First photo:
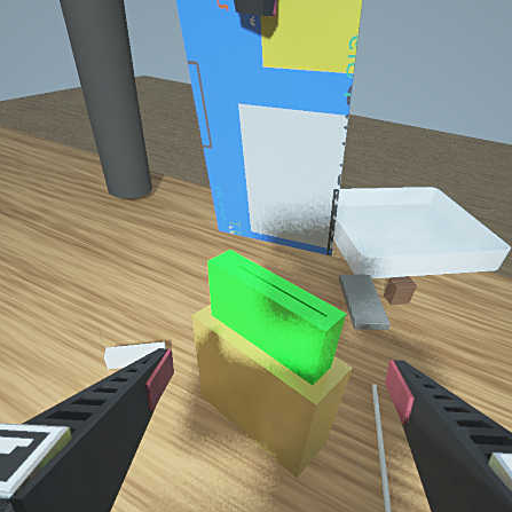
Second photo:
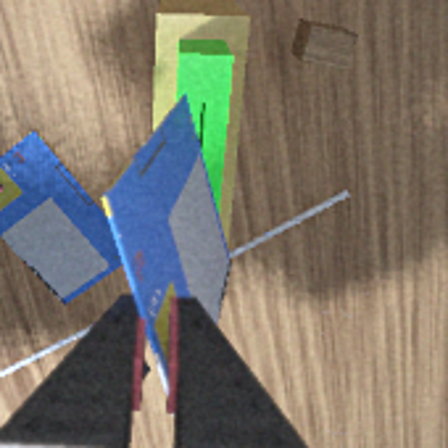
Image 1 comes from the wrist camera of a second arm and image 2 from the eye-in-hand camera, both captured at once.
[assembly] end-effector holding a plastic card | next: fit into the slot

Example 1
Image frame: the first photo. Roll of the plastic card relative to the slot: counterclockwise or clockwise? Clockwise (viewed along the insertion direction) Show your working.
Across its tip, its midline runs from [221, 231] to [328, 255]
Matched to the slot, that would run from [232, 221] to [319, 266]
So it's rolled about 19° counterclockwise
Answer: Counterclockwise

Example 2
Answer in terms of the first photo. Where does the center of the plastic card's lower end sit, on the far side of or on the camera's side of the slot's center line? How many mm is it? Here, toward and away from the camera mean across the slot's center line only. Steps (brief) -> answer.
The first photo: tip at [272, 242], slot at [279, 289]
The second photo: tip at [208, 182], slot at [197, 185]
Let g be the gap along the axis, d the offset away from the first photo's camera, and s the offset to the right in the first photo
s ≈ -5.0 mm
In the first photo it looks 20.3 mm out along the axis: 0.8 g + 0.6 d + 0.01 s = 20.3
In the second photo it looks 3.3 mm across the axis (right is positive): 0.88 d + 0.48 s = 3.3
Solving: g = 20.6 mm, d = 6.5 mm
Answer: 6.5 mm to the far side

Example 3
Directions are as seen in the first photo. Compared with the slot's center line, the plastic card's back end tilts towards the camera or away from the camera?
Towards

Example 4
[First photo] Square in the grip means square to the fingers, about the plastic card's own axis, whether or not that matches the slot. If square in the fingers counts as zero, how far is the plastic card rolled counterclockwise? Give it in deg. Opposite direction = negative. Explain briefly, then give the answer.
Across its tip, its midline runs from [221, 231] to [328, 255]
Square in the fingers, that would run from [232, 221] to [319, 266]
So it's rolled about 19° counterclockwise
Answer: 19

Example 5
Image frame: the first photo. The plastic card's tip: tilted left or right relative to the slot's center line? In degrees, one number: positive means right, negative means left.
5

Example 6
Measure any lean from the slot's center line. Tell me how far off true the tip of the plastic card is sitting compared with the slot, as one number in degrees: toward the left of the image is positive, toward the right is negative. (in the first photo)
-5°

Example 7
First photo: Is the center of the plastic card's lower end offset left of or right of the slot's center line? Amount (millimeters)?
5.0 mm left

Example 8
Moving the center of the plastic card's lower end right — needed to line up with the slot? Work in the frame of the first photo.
Yes
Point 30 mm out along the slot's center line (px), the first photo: [285, 231]
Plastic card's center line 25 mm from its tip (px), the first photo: [270, 189]
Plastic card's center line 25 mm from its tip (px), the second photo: [196, 213]
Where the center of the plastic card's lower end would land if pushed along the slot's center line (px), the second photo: [205, 162]
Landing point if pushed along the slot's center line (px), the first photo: [269, 280]

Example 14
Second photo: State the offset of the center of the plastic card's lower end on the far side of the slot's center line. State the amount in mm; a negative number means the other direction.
-7.5
